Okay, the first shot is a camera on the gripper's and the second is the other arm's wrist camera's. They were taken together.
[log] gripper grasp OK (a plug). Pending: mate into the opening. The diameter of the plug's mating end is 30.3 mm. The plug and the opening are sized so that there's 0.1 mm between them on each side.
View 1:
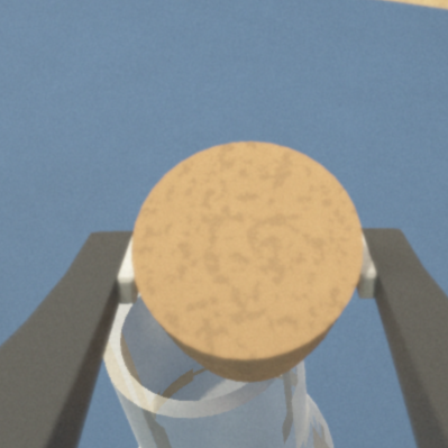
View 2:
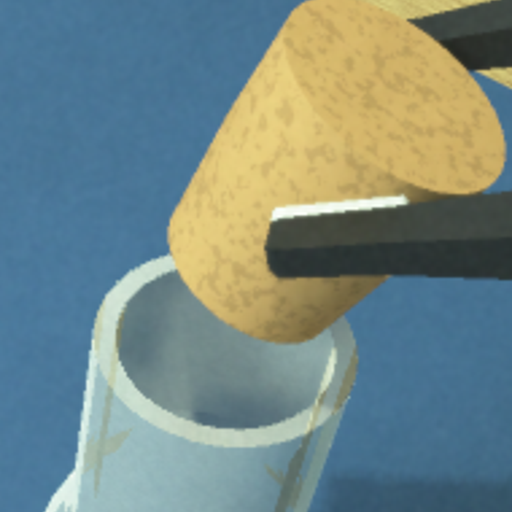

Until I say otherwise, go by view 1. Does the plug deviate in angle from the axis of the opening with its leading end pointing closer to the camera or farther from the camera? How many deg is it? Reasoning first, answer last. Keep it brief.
Leading end at (251, 306)
30 mm back along its center line: (249, 249)
If it were straight, that would be at (232, 187)
The difference has a component of 53.7 px closer to the camera
At about 4.83 px/mm, that's 53.7 / 4.83 = 11.1 mm
Its rear end leans asin(11.1 / 30) = 22° that way, so its leading end points farther from the camera
So: farther, 22 degrees

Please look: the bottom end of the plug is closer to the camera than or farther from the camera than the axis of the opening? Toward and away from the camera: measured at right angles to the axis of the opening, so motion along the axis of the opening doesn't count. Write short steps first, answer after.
View 1: leading end at (251, 306), opening at (202, 325)
View 2: leading end at (252, 266), opening at (225, 343)
Let g be the gap along the axis, d the offset away from view 1's camera, and s the offset to the right in view 1
s ≈ 9.3 mm
In view 1 it looks 0.9 mm out along the axis: 0.6 g + 0.8 d - 0.05 s = 0.9
In view 2 it looks 11.0 mm out along the axis: 0.69 g - 0.12 d + 0.71 s = 11.0
Solving: g = 5.9 mm, d = -2.7 mm
So: closer
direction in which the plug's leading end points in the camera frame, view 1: [-0.08, 0.46, 0.88]
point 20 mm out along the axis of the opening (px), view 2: (251, 236)
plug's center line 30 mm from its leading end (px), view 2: (383, 108)
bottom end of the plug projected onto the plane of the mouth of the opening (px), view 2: (244, 296)
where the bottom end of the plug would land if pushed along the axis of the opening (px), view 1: (254, 325)
